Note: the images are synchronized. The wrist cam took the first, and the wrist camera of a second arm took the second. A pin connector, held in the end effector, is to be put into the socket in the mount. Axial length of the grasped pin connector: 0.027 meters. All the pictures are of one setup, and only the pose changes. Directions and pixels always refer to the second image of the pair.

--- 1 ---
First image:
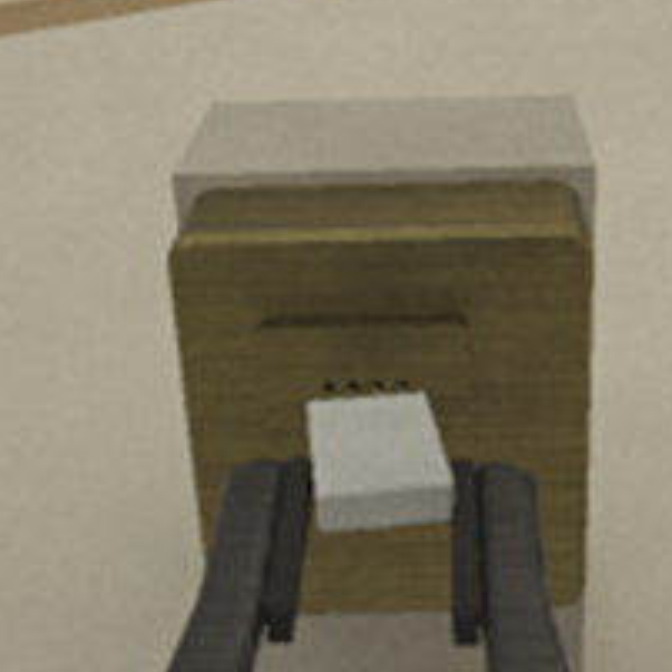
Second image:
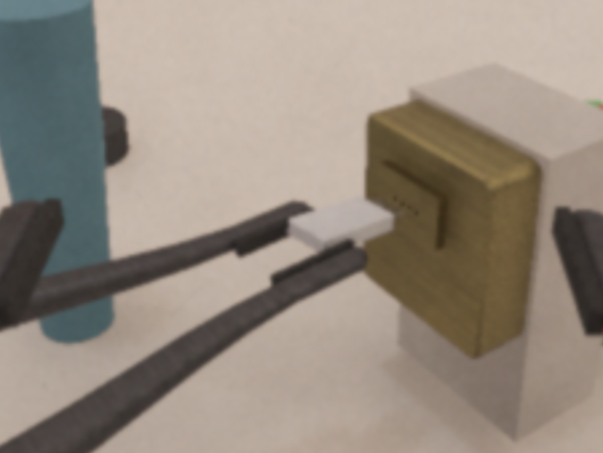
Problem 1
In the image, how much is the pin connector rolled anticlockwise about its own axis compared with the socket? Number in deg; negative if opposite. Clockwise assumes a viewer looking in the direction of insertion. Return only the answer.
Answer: 0
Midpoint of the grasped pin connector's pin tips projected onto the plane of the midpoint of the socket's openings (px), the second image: (405,201)
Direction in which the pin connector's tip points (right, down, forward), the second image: [0.71, -0.19, 0.68]

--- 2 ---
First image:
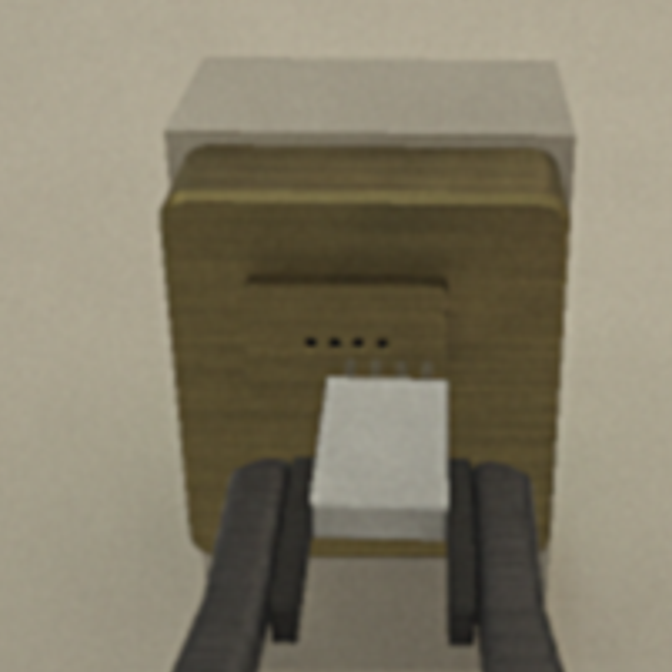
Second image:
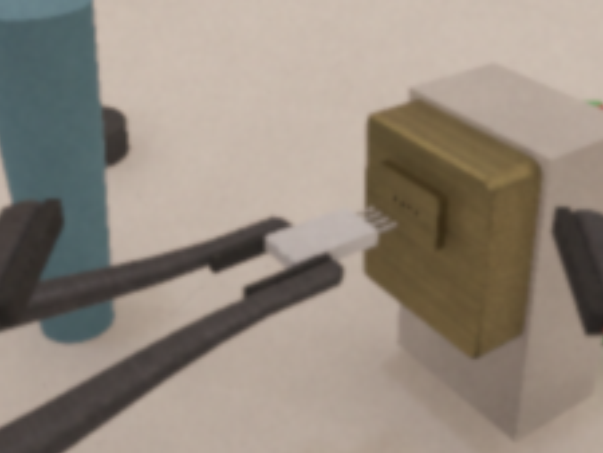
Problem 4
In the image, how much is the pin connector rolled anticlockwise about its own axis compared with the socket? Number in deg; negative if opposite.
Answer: -1
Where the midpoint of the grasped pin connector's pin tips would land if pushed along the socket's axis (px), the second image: (420,202)
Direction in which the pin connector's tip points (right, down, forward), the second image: [0.80, -0.25, 0.54]
